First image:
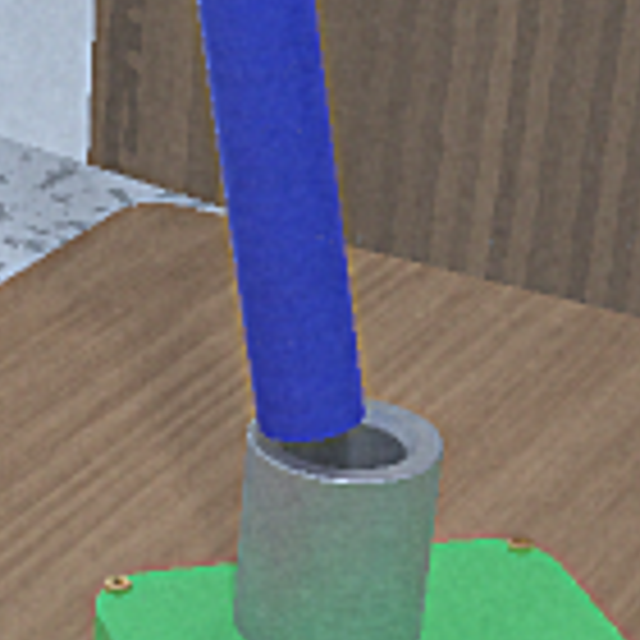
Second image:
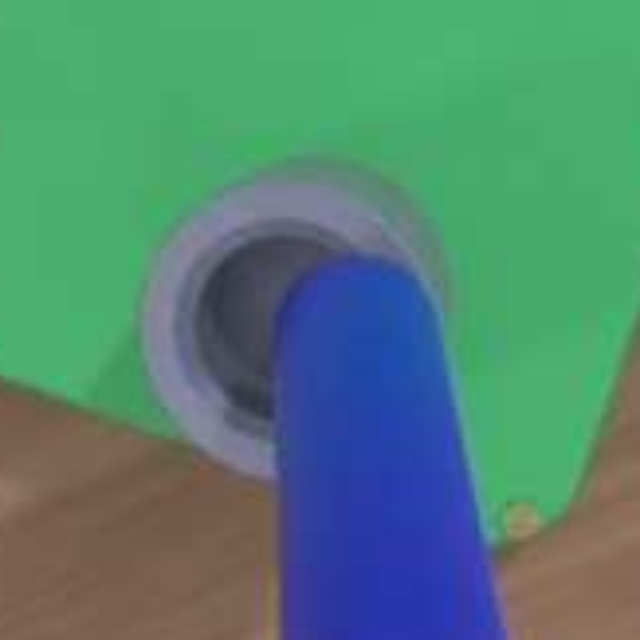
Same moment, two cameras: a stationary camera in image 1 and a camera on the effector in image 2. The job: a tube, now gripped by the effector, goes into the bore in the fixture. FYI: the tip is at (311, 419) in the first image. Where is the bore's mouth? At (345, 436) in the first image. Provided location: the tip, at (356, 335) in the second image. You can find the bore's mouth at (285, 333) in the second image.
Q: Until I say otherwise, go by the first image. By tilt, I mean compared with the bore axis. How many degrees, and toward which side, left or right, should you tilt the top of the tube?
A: 12 degrees, right
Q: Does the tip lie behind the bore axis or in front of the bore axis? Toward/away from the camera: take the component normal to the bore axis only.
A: In front
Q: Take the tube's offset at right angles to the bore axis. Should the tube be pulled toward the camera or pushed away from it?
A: pushed
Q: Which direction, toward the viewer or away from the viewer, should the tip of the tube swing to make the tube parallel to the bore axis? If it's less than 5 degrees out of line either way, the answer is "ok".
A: ok
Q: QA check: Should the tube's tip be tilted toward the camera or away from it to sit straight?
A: The tip should be tilted 3° away from the camera.
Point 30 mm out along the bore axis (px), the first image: (362, 268)
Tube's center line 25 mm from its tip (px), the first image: (292, 275)
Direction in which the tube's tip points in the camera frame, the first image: [0.17, 0.87, 0.47]
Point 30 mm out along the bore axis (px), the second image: (247, 377)
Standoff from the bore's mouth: 5.4 mm
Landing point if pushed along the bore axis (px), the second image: (361, 328)
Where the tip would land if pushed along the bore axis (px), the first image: (308, 449)
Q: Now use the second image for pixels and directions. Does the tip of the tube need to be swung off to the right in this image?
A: Yes.
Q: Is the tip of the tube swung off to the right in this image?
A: No.
